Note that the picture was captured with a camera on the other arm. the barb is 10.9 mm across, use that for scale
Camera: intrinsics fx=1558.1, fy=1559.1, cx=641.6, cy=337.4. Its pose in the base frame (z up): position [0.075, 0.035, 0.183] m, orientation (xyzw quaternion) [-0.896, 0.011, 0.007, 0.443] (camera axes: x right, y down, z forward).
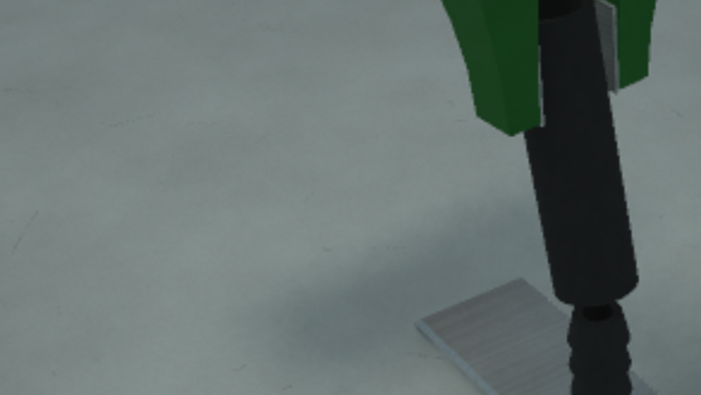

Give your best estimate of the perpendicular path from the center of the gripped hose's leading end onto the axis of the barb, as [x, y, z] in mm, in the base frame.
[-0.1, 0.1, 0.0]
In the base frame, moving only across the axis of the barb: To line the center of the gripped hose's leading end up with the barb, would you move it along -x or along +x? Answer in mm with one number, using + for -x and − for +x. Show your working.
Move right ≈ -0.1 mm, along [1.00, 0.04, 0.00]
Move farther from the camera ≈ 0.1 mm, along [-0.04, 1.00, 0.00]
x: -0.1 × 1.0 + 0.1 × -0.04 = -0.1 mm
Answer: 0.1
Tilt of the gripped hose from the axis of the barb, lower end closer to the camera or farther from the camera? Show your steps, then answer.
If it were straight, the gripped hose would be seen about 55° from end-on
It's seen about 63° from end-on
Its tail end leans 63 - 55 = 8° farther from the camera, so its lower end points closer to the camera
Answer: closer
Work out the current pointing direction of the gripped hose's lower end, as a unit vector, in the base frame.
[0.12, -0.14, -0.98]
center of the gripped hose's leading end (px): (596, 286)
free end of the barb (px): (597, 311)
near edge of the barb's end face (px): (598, 326)
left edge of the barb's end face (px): (572, 312)
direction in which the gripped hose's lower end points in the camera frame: [0.14, 0.86, 0.49]
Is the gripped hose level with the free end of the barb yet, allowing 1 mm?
no
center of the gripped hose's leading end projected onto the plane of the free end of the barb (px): (597, 311)
